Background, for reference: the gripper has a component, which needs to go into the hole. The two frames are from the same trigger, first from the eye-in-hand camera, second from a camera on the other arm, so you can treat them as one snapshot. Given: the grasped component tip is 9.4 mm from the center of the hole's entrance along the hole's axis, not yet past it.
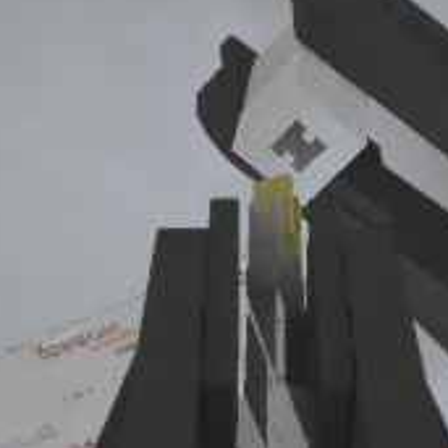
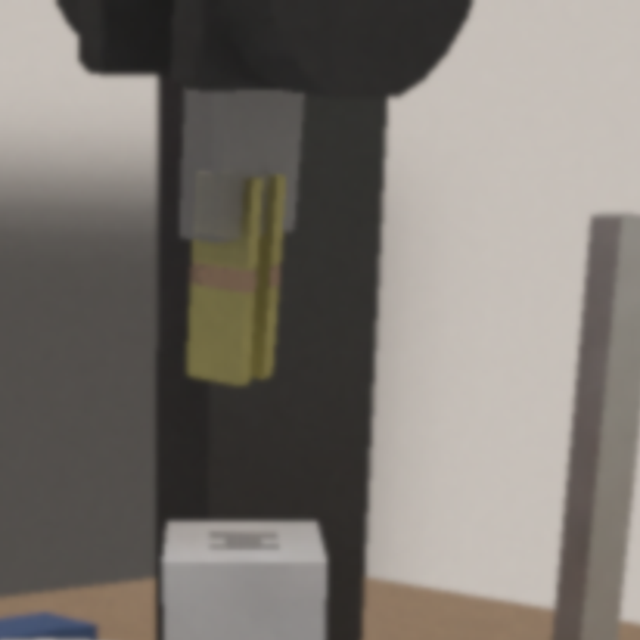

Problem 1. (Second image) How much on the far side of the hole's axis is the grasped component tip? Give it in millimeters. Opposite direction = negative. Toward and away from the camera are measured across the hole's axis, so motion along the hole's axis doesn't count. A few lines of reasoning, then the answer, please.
The second image: tip at [229, 376], hole at [243, 540]
The first image: tip at [277, 193], hole at [298, 147]
Let g be the gap along the axis, d the offset away from the second image's camera, and s the offset to the right in the second image
s ≈ -0.9 mm
In the second image it looks 9.3 mm out along the axis: 0.97 g + 0.26 d = 9.3
In the first image it looks -1.3 mm across the axis (right is positive): -0.83 d + 0.56 s = -1.3
Solving: g = 9.3 mm, d = 1.0 mm
Final answer: 1.0

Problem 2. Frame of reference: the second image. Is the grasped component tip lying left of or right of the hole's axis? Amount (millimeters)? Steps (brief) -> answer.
Tip at [229, 376], hole at [243, 540]
Gap along the axis ≈ 9.4 mm
Pushed straight in, it lands at [229, 536]
Its miss has a component of 14.4 px left
Scale that way ≈ 16.67 px/mm
Offset = 14.4 / 16.67 = 0.9 mm
Final answer: 0.9 mm left

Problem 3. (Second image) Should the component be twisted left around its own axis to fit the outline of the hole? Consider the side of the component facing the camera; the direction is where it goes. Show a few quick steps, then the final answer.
Across its tip, its midline runs from [203, 370] to [256, 381]
Matched to the hole, that would run from [199, 374] to [260, 377]
So it's rolled about 32° left
Final answer: no

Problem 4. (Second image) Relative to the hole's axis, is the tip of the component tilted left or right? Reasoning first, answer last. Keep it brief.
Tip at [229, 376]
10 mm back along its center line: [241, 186]
If it were straight, that would be at [230, 185]
The difference has a component of 10.4 px right
At about 18.45 px/mm, that's 10.4 / 18.45 = 0.6 mm
Its rear end leans asin(0.6 / 10) = 3° that way, so its tip points left
Final answer: left

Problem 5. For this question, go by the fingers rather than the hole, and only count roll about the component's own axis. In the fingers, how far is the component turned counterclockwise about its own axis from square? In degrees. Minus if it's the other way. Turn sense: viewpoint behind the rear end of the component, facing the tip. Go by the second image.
18

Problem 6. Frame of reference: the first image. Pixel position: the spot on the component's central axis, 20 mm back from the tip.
[276, 314]

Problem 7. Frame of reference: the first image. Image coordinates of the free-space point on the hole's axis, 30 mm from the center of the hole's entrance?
[270, 319]

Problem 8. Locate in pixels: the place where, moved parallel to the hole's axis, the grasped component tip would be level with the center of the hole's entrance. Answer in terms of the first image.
[285, 147]
